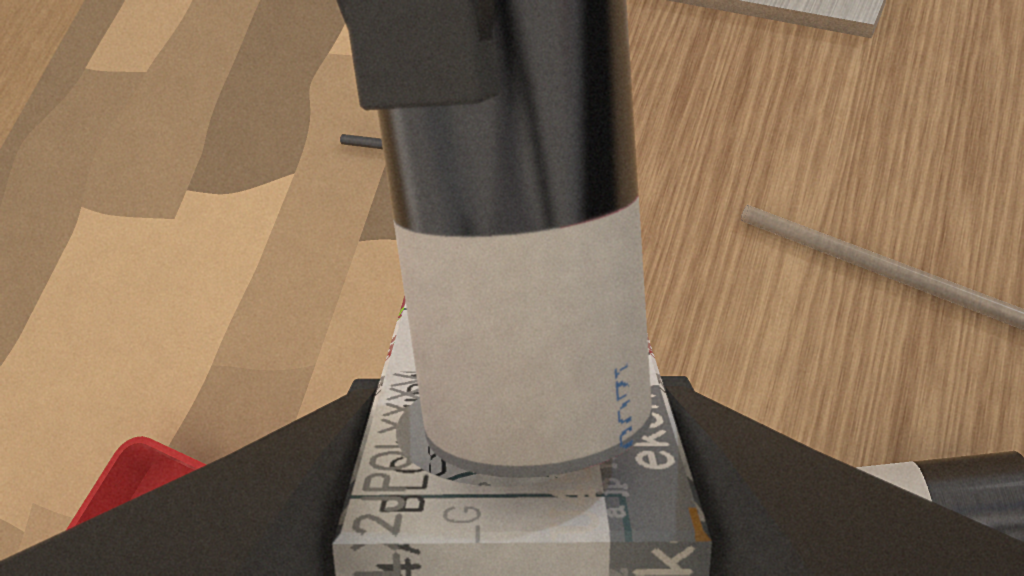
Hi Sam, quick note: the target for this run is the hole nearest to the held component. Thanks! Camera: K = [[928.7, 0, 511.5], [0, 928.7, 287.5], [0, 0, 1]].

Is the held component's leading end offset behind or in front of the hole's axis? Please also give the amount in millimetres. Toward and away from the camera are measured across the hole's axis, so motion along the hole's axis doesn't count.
12 mm in front
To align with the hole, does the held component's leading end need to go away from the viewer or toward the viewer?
away
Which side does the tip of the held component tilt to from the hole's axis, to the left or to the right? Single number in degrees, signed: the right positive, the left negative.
5.3
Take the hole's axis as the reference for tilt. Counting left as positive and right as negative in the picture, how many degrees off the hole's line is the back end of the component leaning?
5.3°
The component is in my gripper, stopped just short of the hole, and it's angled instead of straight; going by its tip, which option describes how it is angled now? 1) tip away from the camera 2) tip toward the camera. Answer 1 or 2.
2
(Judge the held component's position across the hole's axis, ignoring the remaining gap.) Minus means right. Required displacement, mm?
6 mm
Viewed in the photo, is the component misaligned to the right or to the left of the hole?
Right
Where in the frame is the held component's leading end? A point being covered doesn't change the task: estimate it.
[538, 421]
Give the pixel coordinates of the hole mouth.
[502, 425]
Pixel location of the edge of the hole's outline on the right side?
[608, 424]
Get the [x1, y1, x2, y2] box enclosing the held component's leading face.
[426, 374, 652, 479]
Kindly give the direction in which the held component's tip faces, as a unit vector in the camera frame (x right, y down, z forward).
[0.10, 0.94, 0.31]
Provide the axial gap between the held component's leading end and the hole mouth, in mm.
8
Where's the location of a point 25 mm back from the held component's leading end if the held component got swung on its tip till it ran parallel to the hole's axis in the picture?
[538, 260]
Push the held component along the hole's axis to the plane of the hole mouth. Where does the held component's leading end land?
[538, 465]
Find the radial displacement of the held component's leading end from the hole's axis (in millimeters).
13
